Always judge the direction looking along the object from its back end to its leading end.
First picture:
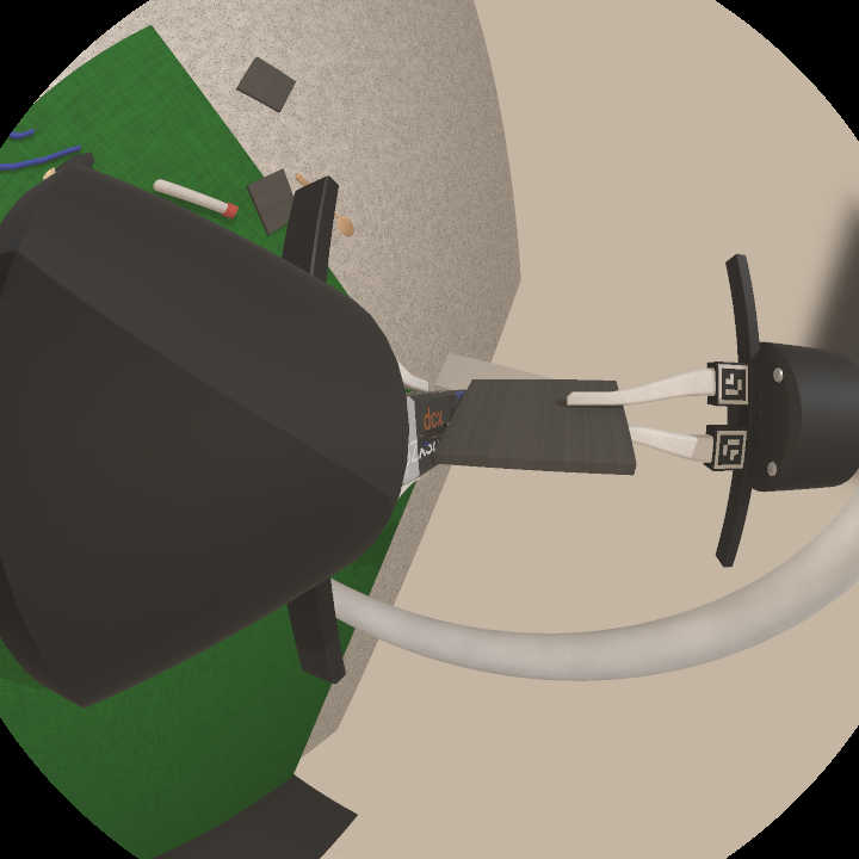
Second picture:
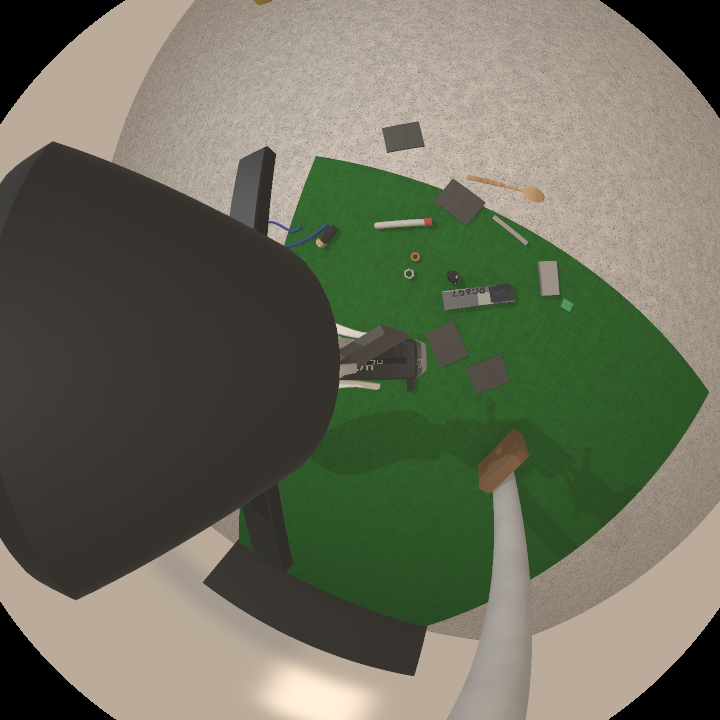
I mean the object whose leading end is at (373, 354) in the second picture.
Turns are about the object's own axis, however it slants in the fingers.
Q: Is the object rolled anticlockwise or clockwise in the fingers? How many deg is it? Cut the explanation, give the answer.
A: anticlockwise, 27°
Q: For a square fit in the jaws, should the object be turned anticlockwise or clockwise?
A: clockwise
